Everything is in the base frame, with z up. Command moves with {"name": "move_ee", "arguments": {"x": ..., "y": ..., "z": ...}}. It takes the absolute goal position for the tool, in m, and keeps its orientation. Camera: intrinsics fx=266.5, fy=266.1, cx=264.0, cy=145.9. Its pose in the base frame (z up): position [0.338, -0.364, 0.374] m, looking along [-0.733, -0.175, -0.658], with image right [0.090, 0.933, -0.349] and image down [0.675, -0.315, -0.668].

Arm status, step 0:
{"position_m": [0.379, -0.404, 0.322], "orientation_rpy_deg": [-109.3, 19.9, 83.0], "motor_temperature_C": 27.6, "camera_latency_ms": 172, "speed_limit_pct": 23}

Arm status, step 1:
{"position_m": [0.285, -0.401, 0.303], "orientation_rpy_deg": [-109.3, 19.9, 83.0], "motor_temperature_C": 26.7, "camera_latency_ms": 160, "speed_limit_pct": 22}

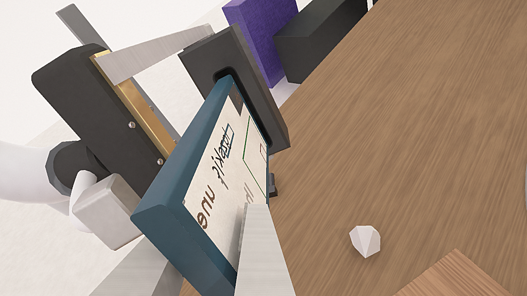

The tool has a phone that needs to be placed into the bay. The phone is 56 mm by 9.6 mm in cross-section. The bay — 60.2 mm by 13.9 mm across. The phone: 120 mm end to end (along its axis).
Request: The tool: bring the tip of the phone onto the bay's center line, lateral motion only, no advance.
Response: {"name": "move_ee", "arguments": {"x": 0.285, "y": -0.400, "z": 0.305}}

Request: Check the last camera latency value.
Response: 160 ms

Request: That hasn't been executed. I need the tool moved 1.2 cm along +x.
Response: {"name": "move_ee", "arguments": {"x": 0.297, "y": -0.401, "z": 0.303}}
